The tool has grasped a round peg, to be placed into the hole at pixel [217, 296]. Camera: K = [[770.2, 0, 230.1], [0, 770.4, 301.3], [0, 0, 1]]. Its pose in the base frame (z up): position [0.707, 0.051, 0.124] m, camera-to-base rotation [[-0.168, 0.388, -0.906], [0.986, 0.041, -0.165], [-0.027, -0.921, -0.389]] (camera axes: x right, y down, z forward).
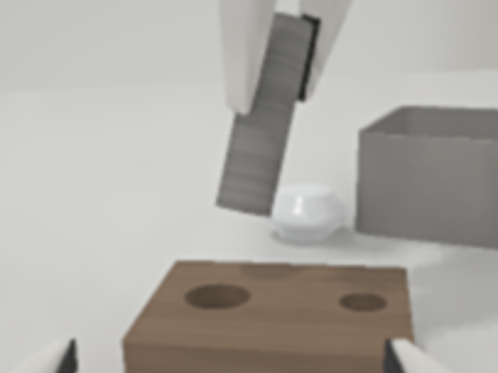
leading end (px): (243, 211)
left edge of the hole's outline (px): (184, 297)
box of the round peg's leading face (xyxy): [214, 205, 271, 217]
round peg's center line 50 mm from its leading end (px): (274, 64)
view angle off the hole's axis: 68°
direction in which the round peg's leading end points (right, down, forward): [-0.21, 0.97, 0.08]
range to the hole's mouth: 25.5 cm
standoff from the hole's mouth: 24.0 mm
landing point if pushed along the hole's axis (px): (244, 277)
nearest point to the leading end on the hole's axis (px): (215, 226)

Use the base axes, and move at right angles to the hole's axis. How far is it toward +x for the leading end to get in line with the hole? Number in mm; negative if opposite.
17.8

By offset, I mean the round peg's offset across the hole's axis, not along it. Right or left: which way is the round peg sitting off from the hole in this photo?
right

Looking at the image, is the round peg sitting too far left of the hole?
No

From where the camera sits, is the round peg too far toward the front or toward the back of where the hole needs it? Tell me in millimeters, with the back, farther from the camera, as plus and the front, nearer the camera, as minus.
+16.4 mm

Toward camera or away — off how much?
16.4 mm away from the camera.

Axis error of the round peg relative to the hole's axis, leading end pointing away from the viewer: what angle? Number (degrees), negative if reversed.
-18

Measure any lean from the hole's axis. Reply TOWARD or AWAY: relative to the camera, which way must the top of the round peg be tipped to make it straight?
TOWARD

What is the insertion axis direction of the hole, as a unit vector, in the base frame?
[0.00, 0.00, -1.00]

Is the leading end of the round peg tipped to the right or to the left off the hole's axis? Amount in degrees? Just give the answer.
left, 14°

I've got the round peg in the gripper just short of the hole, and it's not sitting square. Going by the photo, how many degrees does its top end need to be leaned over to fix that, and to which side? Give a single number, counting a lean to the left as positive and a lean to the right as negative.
14°

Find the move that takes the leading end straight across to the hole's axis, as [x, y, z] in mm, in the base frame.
[17.8, -6.3, 0.0]

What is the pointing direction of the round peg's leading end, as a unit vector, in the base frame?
[0.34, -0.18, -0.92]
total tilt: 23°
